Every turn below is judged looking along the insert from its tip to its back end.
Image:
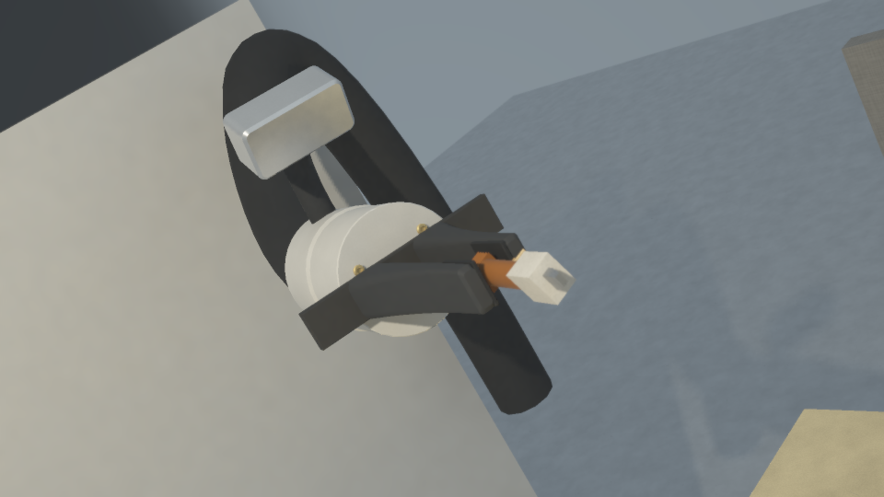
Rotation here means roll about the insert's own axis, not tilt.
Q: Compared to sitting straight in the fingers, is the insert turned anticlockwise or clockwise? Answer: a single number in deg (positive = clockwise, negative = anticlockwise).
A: -18
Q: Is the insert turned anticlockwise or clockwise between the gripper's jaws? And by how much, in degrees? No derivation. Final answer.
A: Anticlockwise, 18°
